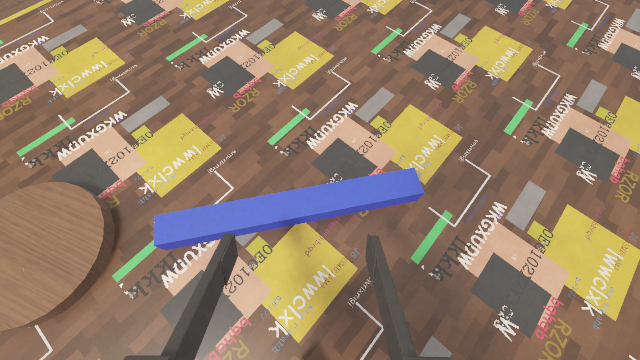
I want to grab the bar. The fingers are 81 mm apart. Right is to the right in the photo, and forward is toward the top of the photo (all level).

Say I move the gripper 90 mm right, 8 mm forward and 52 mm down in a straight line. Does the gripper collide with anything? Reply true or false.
false
